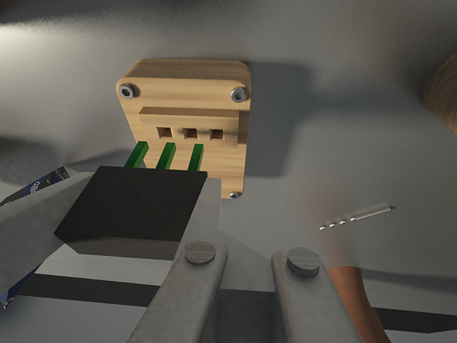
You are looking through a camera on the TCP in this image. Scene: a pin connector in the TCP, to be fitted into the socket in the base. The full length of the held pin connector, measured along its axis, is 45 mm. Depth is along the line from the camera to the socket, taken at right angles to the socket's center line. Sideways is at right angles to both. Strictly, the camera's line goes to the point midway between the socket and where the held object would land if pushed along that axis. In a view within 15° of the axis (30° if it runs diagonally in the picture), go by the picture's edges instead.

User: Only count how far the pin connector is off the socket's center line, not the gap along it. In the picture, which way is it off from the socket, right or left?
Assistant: left
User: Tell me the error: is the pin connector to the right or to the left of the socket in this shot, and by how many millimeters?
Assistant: To the left, 6.4 millimeters
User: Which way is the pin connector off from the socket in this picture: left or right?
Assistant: left
